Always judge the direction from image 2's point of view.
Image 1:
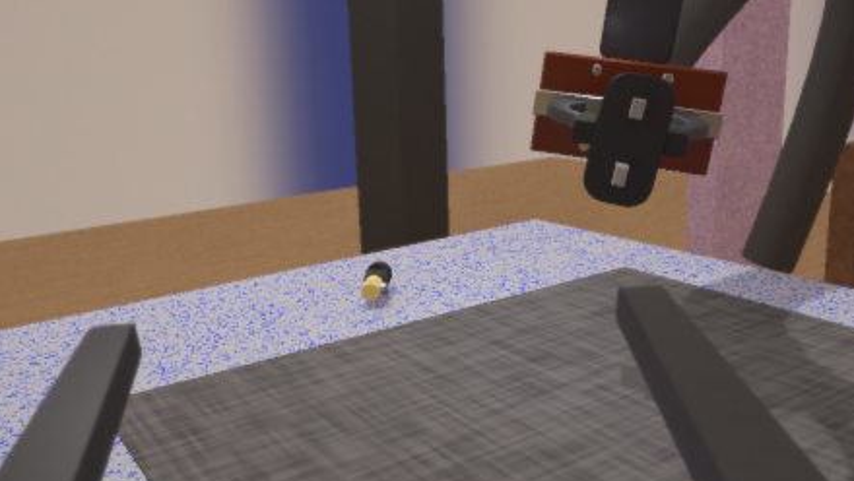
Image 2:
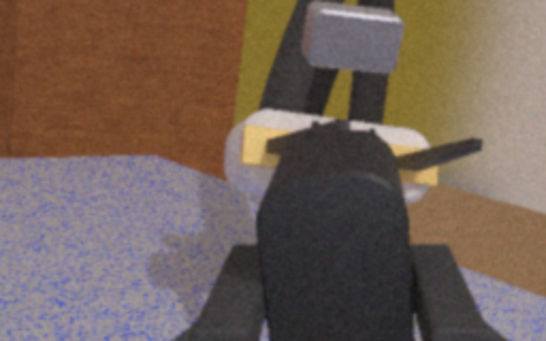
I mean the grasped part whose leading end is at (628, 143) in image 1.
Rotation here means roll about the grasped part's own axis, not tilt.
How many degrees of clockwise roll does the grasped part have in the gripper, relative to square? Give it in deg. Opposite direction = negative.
-4
